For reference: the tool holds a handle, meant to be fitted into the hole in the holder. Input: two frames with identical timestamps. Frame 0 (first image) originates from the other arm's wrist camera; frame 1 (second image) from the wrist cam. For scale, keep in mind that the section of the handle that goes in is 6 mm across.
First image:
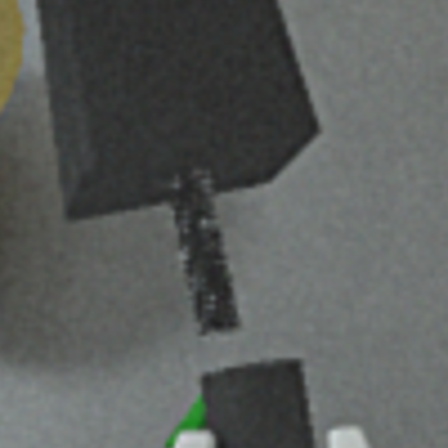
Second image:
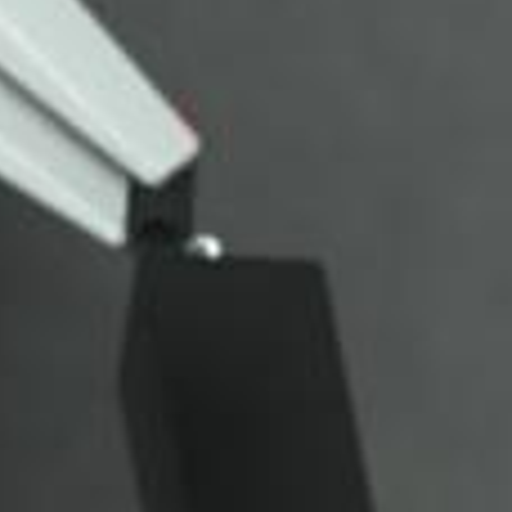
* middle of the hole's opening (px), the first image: (250, 367)
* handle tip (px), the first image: (221, 336)
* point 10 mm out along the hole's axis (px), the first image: (235, 278)
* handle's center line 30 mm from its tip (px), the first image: (169, 99)
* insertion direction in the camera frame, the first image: [0.17, 0.97, -0.16]
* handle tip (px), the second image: (202, 250)
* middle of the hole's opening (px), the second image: (158, 236)
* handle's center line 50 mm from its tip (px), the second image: (248, 474)
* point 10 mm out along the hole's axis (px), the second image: (155, 274)
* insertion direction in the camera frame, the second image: [-0.07, -0.66, 0.74]
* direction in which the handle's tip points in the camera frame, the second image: [-0.20, -0.65, 0.73]
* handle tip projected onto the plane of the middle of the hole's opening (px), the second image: (202, 237)
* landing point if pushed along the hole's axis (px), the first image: (226, 366)

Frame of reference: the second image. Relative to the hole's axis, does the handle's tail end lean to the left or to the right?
right

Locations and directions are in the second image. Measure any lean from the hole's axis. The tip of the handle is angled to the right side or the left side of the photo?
It is angled to the left side.

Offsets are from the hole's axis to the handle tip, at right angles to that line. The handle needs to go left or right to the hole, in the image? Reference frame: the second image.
Left

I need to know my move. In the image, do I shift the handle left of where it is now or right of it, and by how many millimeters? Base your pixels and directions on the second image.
Left of it, 7.4 mm

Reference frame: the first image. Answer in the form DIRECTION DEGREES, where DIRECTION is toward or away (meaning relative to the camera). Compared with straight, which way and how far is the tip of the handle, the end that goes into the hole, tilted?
toward 6.8
